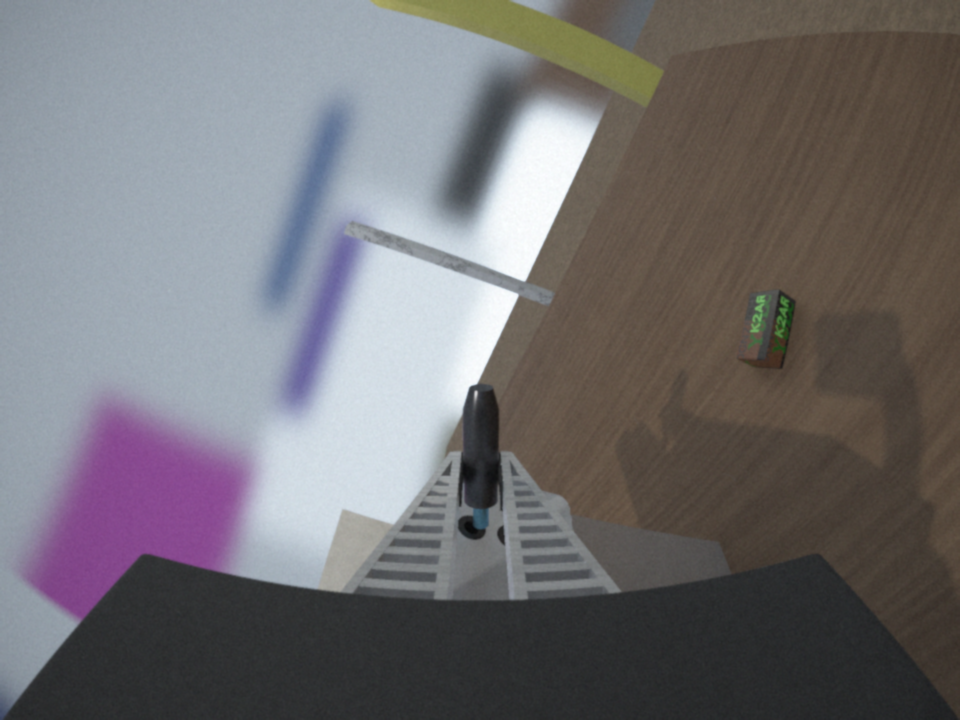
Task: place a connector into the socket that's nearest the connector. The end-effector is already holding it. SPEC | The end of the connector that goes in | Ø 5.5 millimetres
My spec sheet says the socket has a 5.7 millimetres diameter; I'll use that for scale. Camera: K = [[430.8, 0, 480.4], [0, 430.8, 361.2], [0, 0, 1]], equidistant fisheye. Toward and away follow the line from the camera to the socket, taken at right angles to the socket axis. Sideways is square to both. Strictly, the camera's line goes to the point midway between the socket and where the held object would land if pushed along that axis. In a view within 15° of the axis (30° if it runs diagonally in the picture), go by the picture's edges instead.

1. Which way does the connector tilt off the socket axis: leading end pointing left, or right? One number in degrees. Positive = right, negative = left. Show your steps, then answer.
Leading end at (480, 526)
50 mm back along its center line: (480, 388)
If it were straight, that would be at (546, 420)
The difference has a component of 74.4 px left
At about 3.5 px/mm, that's 74.4 / 3.5 = 21.3 mm
Its rear end leans asin(21.3 / 50) = 25° that way, so its leading end points right
Final answer: 25
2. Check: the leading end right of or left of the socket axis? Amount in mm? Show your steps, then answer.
Leading end at (480, 526), socket at (471, 527)
Gap along the axis ≈ 2.9 mm
Pushed straight in, it lands at (477, 530)
Its miss has a component of 7.0 px right
Scale that way ≈ 2.87 px/mm
Offset = 7.0 / 2.87 = 2.4 mm
Final answer: Right, 2.4 mm
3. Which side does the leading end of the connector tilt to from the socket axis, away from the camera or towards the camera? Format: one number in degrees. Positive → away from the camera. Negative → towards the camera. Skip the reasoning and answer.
-7
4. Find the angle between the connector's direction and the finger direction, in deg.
90 degrees
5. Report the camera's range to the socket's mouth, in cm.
15.3 cm
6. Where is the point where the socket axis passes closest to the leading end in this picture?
(474, 522)
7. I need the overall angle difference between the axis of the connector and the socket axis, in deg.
26 degrees
